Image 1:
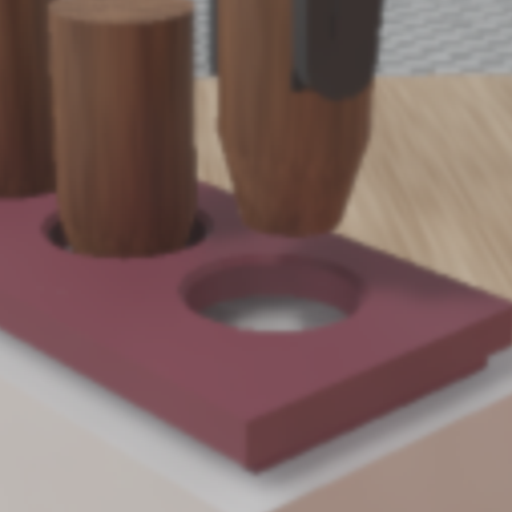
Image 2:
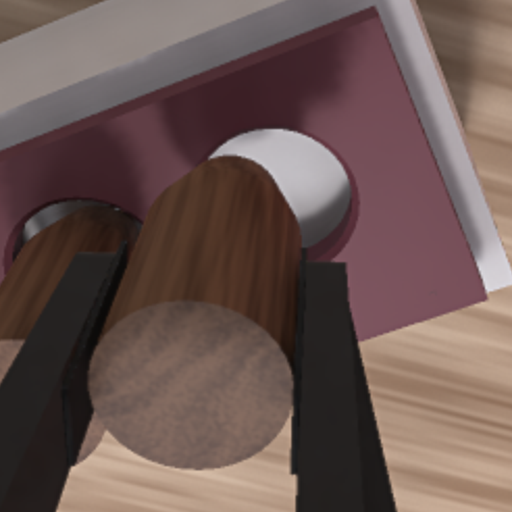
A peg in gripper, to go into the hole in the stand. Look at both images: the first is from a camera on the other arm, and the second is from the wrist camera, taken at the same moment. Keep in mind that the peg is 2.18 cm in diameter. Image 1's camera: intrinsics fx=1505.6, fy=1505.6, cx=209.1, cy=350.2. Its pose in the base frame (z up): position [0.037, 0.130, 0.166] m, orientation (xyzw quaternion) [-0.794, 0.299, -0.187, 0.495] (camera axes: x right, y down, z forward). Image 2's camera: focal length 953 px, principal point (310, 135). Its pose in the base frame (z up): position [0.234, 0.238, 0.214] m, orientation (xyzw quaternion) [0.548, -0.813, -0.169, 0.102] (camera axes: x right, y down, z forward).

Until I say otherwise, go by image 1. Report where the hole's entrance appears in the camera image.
(273, 289)
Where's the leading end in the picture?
(291, 218)
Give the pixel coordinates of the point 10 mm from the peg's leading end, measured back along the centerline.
(293, 152)
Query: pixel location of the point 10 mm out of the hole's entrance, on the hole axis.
(274, 224)
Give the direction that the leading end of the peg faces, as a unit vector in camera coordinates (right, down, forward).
[0.00, 0.90, 0.44]
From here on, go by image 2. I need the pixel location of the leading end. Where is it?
(231, 199)
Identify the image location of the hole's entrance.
(273, 204)
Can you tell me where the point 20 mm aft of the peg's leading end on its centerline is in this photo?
(216, 269)
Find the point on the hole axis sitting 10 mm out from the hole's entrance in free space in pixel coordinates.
(269, 235)
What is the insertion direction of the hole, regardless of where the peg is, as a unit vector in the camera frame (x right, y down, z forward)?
[0.02, -0.39, 0.92]
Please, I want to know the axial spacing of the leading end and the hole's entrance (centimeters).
0.8
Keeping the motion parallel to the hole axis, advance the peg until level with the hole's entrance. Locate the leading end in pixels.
(236, 176)
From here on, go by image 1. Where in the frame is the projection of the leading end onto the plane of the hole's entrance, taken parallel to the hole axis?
(290, 270)
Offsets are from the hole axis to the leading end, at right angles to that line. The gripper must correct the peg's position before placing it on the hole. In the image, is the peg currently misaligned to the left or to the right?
To the right
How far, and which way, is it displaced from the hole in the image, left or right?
2 mm right
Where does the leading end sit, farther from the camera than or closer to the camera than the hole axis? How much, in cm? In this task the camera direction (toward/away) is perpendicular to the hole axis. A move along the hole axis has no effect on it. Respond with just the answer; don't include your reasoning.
0.7 cm farther
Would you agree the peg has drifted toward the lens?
No
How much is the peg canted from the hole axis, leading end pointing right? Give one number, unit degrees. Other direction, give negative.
-0.1
